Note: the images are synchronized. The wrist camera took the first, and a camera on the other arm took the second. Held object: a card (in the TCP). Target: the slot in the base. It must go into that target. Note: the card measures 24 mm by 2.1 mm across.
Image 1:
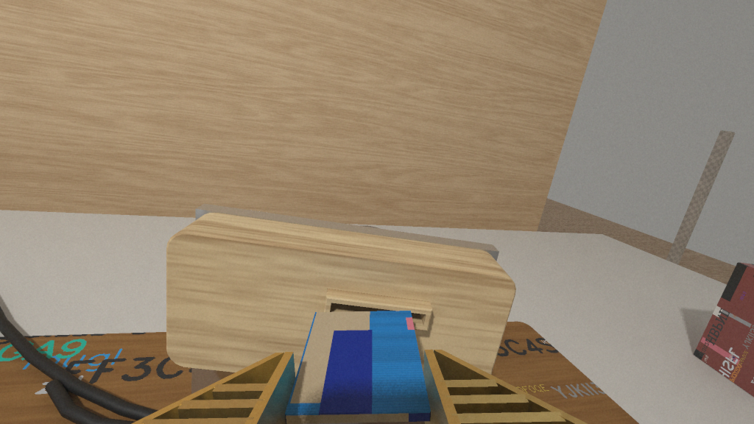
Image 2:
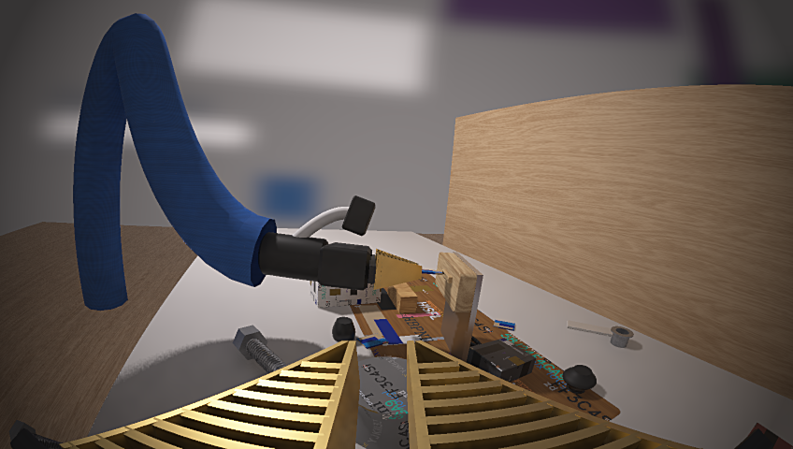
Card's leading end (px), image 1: (363, 314)
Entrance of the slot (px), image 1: (378, 314)
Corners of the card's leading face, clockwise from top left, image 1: (315, 311), (410, 310), (410, 317), (315, 319)
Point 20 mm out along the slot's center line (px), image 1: (381, 367)
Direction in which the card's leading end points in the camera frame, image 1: [-0.01, -0.25, 0.97]
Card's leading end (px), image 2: (440, 272)
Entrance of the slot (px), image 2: (444, 275)
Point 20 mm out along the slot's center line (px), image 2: (427, 275)
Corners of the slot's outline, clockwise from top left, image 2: (442, 270), (448, 278), (447, 281), (442, 273)
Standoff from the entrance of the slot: 4.2 mm
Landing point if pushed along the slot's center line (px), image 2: (444, 272)
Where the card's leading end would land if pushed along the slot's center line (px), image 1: (363, 305)
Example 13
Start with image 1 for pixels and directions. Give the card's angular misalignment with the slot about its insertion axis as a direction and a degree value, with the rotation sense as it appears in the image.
anticlockwise 9.9 deg
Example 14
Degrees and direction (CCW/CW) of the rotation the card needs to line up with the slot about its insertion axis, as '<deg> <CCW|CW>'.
9.9 CW
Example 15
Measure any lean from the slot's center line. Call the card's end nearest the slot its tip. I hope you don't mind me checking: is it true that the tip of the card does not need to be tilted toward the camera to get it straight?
No
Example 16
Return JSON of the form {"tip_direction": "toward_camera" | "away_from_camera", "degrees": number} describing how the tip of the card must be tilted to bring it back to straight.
{"tip_direction": "toward_camera", "degrees": 1.7}
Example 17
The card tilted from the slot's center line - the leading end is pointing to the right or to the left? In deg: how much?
Right, 1.5°
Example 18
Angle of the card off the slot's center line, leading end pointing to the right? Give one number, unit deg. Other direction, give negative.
+1.5
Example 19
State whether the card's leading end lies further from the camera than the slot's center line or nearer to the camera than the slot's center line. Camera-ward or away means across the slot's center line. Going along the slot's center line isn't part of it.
Nearer
